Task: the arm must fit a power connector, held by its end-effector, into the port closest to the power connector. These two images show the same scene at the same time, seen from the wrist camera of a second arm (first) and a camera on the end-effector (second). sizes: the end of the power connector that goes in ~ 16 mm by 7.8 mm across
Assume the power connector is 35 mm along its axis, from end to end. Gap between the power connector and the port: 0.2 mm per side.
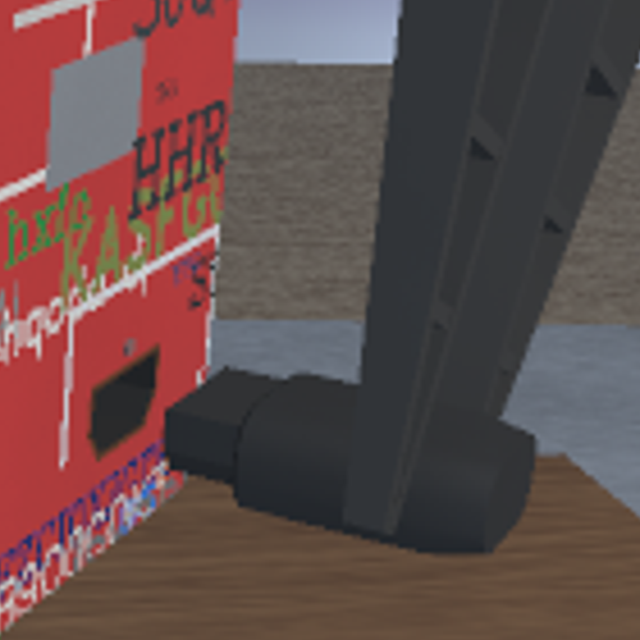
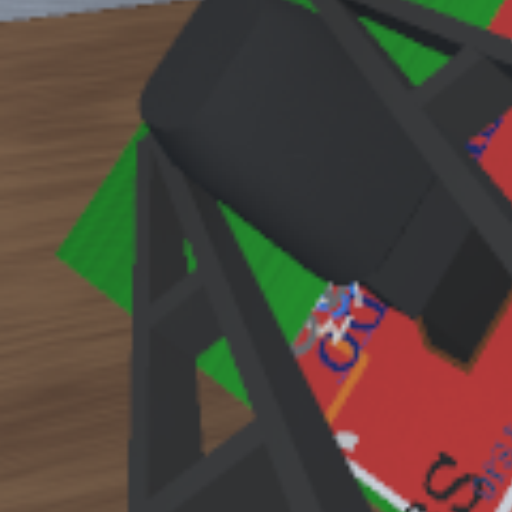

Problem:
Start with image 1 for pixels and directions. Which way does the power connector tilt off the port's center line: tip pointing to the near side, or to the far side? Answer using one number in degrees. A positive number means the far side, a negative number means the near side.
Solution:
0

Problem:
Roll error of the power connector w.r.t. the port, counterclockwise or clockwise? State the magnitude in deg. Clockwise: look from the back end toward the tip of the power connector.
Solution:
0°
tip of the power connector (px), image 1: (191, 420)
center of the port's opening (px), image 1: (123, 404)
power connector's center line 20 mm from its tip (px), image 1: (368, 461)
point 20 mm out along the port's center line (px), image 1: (295, 444)
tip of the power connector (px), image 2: (428, 241)
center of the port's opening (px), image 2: (475, 281)
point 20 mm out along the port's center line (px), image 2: (353, 180)
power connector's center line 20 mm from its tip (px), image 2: (301, 136)
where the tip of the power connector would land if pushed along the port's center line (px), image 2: (476, 281)
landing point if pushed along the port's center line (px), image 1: (123, 404)
